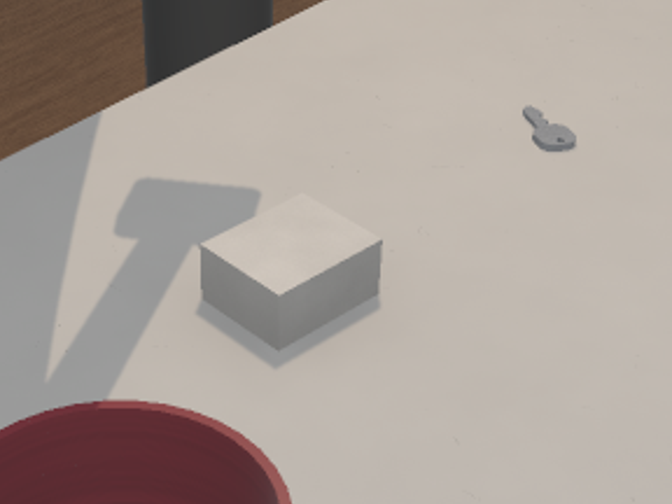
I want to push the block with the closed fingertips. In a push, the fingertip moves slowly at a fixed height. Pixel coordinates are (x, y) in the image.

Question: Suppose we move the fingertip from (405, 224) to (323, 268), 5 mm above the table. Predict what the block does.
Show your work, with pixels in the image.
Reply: In the image, it goes mostly left.
The center of mass is at (290, 269). Projected to the push's height, it's at (290, 285).
The push's line passes through the center of mass.
Pushing left, through the center of mass, slides it with almost no turn.
Answer: It slides along with almost no turn.
